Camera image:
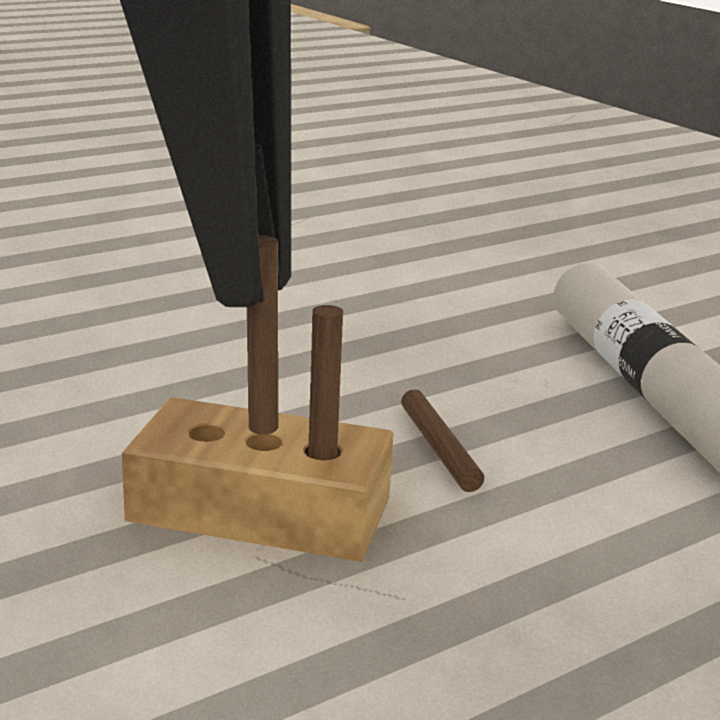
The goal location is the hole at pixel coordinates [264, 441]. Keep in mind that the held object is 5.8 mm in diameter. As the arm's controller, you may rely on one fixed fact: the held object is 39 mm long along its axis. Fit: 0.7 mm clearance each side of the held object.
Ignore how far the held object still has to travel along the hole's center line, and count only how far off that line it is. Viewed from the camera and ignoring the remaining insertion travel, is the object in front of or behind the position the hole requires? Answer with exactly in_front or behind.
in_front

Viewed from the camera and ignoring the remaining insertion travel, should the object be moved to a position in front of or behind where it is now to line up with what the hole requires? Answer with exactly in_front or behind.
behind

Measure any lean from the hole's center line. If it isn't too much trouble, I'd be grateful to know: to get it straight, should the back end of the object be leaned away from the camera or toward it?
Away
